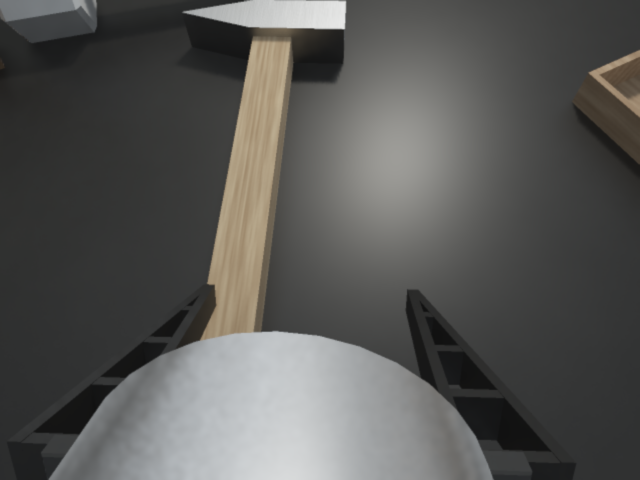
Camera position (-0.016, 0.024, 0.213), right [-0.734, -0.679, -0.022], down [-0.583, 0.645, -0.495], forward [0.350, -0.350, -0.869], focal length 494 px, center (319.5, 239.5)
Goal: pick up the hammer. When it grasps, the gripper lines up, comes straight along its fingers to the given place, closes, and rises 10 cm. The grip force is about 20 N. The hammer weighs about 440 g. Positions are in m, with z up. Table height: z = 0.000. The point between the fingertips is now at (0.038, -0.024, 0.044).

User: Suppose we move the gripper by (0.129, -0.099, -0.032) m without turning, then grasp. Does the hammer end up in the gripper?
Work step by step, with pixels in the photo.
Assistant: Open fingertips: (209, 67) and (329, 68)
Their height above the table: 0.012 m
Way in: clear.
The fingers overlap it by 0.016 m from their tips.
Width at the pads: 0.022 m
Once gripped, the pads press on it head-on.
Weight: about 440 g
Center of mass: (277, 50)
The pads can hold that.
Answer: Yes

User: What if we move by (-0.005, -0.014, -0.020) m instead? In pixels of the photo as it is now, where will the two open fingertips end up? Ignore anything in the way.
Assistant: (259, 299) and (431, 303)

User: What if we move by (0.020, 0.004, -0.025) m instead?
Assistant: (189, 294) and (355, 298)

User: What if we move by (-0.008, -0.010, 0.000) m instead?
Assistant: (250, 289) and (441, 294)

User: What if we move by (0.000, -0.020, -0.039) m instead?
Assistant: (266, 298) and (423, 302)

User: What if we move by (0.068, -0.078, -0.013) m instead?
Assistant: (248, 113) and (391, 115)

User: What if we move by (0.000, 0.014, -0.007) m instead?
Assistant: (192, 326) and (381, 332)

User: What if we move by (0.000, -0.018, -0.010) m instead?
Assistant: (253, 275) and (430, 279)
